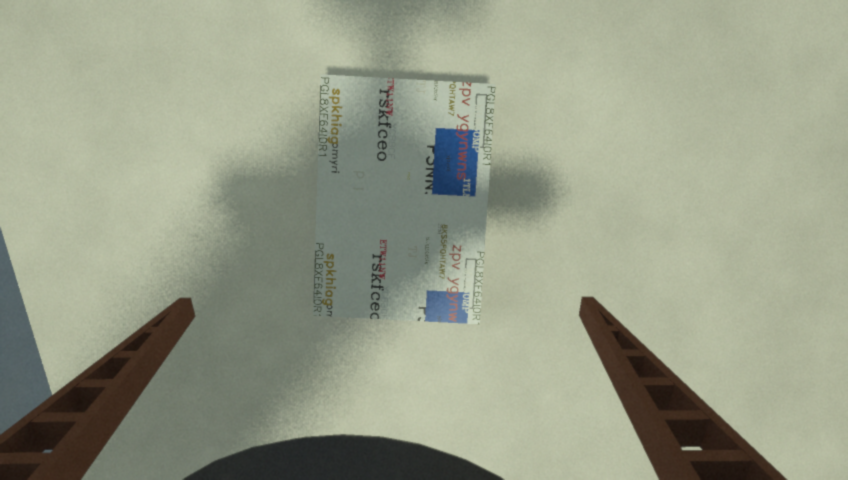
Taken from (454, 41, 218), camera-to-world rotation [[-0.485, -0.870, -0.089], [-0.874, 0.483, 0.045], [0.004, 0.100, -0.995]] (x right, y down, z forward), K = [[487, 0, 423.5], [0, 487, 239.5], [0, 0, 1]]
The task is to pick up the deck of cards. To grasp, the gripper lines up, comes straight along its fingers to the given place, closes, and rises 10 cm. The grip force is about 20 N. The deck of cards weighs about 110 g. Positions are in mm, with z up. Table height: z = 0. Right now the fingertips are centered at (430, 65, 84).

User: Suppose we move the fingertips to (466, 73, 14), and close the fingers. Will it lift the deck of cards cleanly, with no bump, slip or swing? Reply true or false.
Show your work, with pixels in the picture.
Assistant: Open fingertips: (210, 202) and (472, 202)
Their height above the table: 14 mm
Way in: a finger hits the deck of cards at (473, 214).
Answer: false

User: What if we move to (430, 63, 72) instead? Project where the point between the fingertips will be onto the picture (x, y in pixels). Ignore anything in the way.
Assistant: (396, 294)

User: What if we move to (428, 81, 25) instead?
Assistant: (366, 294)

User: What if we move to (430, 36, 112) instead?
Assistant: (492, 274)

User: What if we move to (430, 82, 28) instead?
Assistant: (360, 293)
